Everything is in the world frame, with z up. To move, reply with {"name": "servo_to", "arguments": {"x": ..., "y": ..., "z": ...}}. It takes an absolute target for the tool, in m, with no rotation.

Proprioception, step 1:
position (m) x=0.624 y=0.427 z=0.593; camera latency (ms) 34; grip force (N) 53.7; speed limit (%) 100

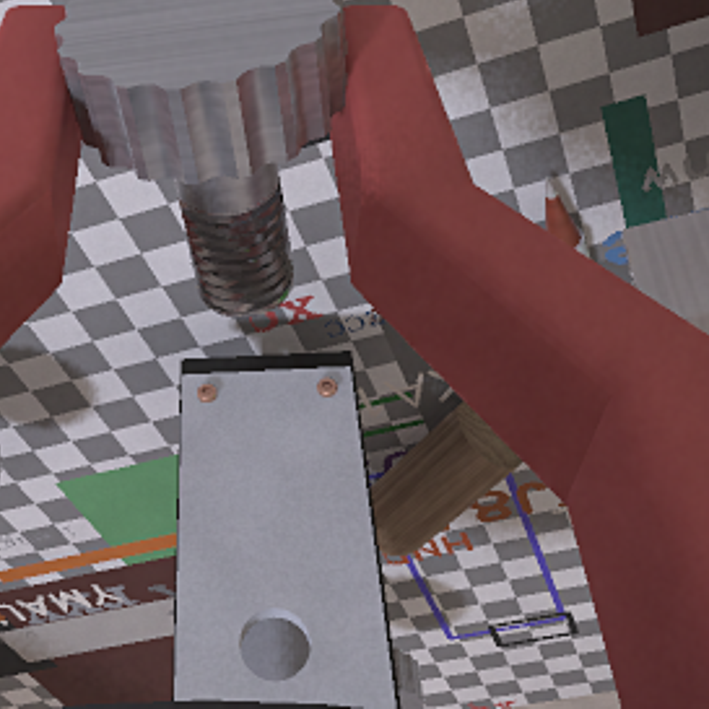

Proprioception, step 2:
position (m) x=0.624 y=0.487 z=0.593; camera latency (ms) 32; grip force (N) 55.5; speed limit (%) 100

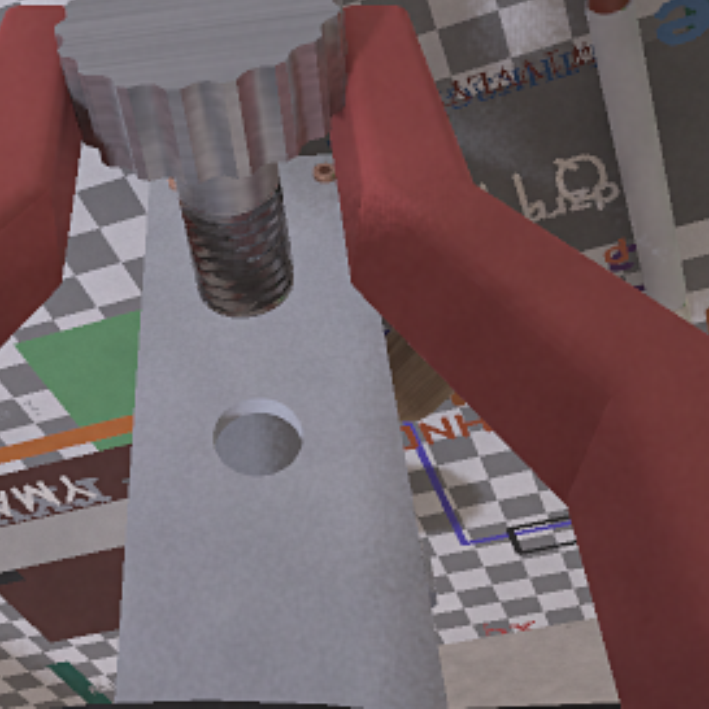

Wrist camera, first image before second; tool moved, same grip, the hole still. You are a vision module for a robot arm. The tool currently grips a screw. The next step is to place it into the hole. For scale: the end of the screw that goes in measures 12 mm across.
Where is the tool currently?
x=0.624 y=0.487 z=0.593
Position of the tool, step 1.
x=0.624 y=0.427 z=0.593
